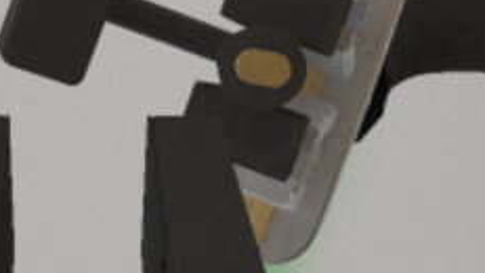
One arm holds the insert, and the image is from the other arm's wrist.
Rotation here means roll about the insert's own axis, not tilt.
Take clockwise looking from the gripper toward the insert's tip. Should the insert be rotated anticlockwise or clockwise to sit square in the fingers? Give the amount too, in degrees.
Anticlockwise, 10°

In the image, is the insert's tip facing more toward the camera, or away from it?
Toward

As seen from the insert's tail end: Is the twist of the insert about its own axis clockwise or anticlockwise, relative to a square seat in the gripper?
Clockwise

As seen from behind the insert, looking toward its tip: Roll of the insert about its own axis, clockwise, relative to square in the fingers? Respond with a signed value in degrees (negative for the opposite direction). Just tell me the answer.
+10

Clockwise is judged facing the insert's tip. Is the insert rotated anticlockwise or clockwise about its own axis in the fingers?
Anticlockwise
